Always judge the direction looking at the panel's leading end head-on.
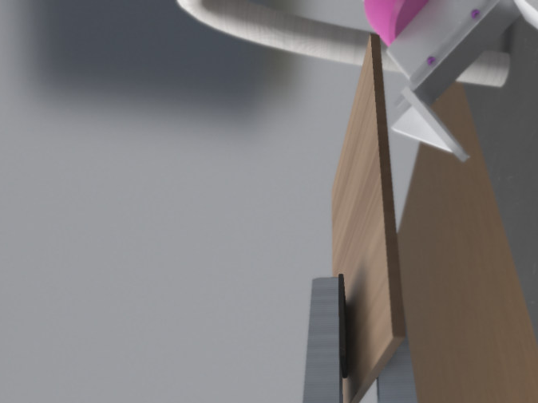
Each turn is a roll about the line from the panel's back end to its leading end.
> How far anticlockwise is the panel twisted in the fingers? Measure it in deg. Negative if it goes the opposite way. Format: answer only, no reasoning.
13.0
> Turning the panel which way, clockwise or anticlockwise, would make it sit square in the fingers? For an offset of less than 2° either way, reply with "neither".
clockwise
